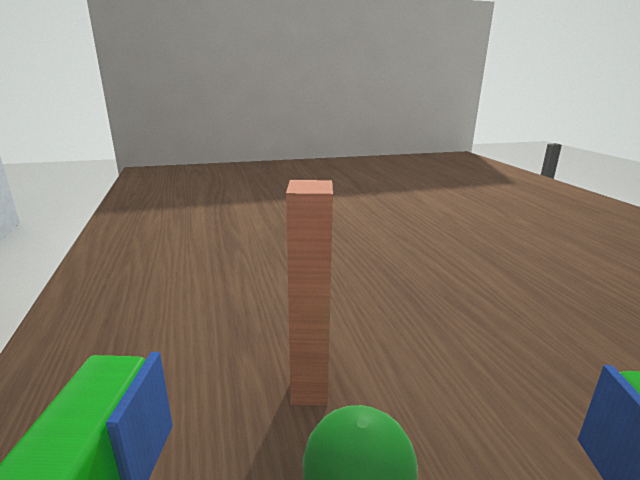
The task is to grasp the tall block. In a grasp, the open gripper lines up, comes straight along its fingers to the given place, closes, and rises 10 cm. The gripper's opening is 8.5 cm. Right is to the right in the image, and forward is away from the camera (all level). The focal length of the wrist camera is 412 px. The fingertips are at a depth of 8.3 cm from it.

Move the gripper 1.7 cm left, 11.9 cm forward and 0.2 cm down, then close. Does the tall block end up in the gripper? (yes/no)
yes

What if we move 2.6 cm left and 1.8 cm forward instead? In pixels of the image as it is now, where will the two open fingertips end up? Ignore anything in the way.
(86, 334) and (434, 344)
